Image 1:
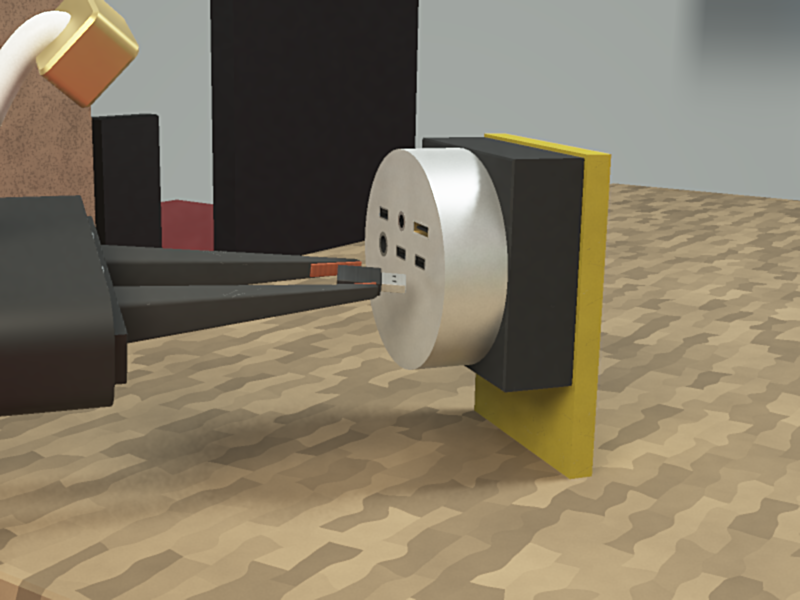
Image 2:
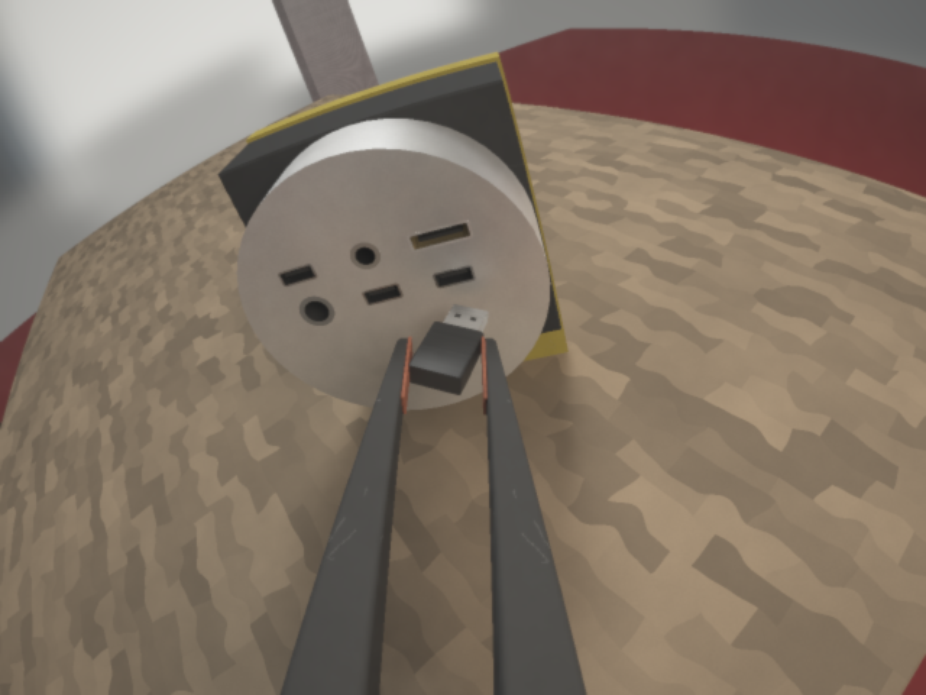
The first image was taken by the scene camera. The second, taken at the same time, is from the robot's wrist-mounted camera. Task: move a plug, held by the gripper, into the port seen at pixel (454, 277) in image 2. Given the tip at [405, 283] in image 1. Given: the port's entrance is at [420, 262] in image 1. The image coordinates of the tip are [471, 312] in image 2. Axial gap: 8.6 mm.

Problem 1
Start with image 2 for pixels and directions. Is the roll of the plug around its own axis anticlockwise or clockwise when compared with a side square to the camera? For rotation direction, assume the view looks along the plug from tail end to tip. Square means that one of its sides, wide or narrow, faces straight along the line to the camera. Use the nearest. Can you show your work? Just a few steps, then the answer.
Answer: Across its tip, its midline runs from [454, 308] to [488, 316]
Square to the camera, that would run from [455, 303] to [486, 321]
So it's rolled about 21° anticlockwise
Answer: anticlockwise
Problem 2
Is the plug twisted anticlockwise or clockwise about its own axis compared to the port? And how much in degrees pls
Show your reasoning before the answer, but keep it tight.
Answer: Across its tip, its midline runs from [454, 308] to [488, 316]
Matched to the port, that would run from [454, 312] to [487, 312]
So it's rolled about 16° clockwise
Answer: clockwise, 16°
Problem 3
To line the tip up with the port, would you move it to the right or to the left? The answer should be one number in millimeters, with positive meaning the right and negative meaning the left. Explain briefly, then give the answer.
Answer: Tip at [471, 312], port at [454, 277]
Gap along the axis ≈ 8.6 mm
Pushed straight in, it lands at [470, 297]
Its miss has a component of 16.6 px to the right
Scale that way ≈ 2.93 px/mm
Offset = 16.6 / 2.93 = 5.7 mm
Answer: -5.7
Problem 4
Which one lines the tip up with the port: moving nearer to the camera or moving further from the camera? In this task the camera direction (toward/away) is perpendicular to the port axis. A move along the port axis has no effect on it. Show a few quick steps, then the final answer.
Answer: Image 2: tip at [471, 312], port at [454, 277]
Image 1: tip at [405, 283], port at [420, 262]
Let g be the gap along the axis, d the offset away from image 2's camera, and s the offset to the right in image 2
s ≈ 5.7 mm
In image 2 it looks 11.6 mm out along the axis: 0.55 g + 0.84 d - 0.02 s = 11.6
In image 1 it looks 7.6 mm out along the axis: 0.93 g + 0.17 d - 0.33 s = 7.6
Solving: g = 8.7 mm, d = 8.3 mm
Answer: nearer
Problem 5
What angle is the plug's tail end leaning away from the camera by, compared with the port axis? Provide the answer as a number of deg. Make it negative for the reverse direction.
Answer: +1
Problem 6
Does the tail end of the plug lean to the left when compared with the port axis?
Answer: yes
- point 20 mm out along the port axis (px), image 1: [381, 264]
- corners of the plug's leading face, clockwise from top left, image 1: [405, 274], [406, 285], [405, 293], [404, 282]
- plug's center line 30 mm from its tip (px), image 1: [344, 279]
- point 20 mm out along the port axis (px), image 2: [453, 312]
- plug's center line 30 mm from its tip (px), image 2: [438, 372]
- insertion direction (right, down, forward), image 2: [0.00, -0.66, 0.75]
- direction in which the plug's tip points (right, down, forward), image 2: [0.33, -0.64, 0.70]
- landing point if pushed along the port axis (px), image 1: [421, 282]
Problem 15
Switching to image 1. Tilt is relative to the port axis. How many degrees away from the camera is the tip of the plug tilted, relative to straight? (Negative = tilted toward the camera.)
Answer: -17°
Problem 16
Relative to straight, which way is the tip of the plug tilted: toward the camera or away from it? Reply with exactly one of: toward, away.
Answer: toward
